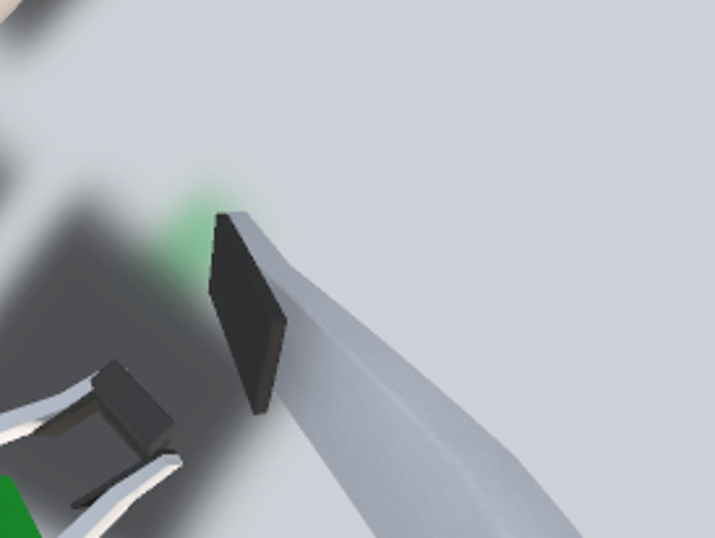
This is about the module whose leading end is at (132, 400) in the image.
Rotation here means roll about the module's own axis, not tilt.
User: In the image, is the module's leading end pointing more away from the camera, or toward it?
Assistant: Toward
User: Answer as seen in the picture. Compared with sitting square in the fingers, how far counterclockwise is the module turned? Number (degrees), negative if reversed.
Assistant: 12
